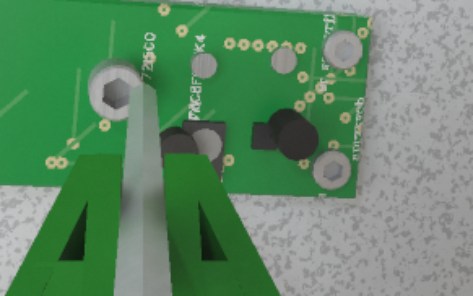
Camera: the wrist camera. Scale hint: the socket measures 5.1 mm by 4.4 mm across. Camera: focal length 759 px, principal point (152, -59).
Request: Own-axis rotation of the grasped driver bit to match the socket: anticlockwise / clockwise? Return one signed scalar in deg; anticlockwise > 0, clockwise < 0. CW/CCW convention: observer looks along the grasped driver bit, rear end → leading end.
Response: -5
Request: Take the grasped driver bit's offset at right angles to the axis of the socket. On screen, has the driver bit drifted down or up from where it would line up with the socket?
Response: Up
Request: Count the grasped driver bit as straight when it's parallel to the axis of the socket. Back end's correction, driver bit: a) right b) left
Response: a
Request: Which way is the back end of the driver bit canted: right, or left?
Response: It's canted left.
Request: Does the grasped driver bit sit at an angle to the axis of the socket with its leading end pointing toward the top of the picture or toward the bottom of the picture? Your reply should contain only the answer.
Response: Down
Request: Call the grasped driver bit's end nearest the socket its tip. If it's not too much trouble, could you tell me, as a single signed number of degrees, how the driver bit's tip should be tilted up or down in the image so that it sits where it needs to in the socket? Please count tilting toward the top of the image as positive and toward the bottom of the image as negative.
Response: +2°
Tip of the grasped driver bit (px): (143, 96)
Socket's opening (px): (117, 93)
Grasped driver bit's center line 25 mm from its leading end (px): (143, 146)
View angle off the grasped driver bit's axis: 13°
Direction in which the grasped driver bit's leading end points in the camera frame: [-0.01, -0.02, 1.00]
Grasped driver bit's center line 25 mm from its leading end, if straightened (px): (167, 153)
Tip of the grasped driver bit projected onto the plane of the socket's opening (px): (138, 85)
